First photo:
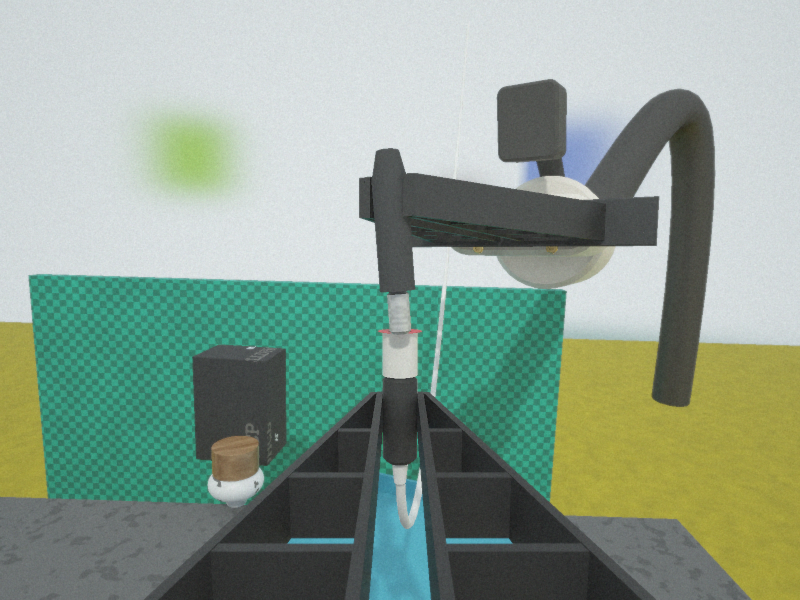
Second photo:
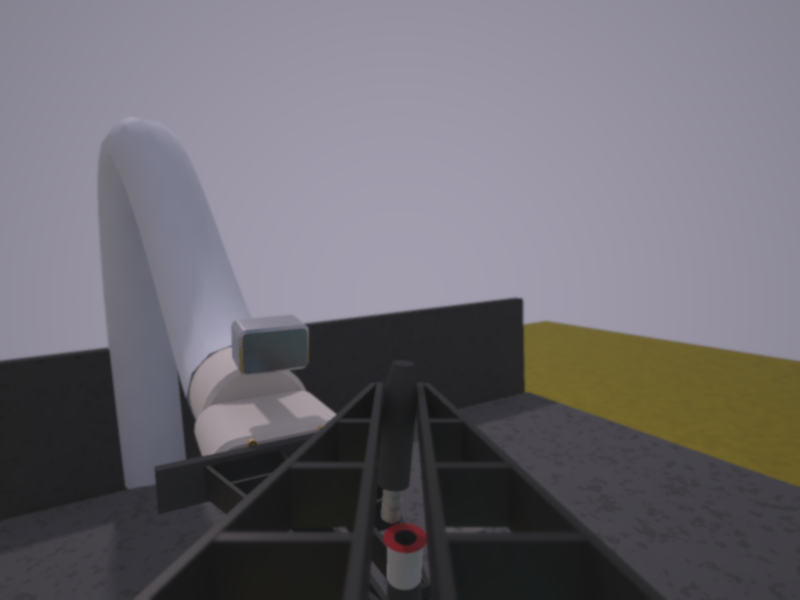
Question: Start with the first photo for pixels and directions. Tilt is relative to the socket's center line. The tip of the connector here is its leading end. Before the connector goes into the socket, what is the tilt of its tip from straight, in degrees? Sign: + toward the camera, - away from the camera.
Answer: -2°

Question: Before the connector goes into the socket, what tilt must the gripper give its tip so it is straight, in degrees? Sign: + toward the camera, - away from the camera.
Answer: +2°

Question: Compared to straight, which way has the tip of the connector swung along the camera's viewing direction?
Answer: Away from the camera

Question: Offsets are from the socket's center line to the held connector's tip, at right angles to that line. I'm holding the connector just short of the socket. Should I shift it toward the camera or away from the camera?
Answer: I should shift it away from the camera.

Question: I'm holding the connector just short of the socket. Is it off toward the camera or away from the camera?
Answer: It's off toward the camera.

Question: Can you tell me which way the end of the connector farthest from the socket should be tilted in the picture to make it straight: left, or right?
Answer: Right
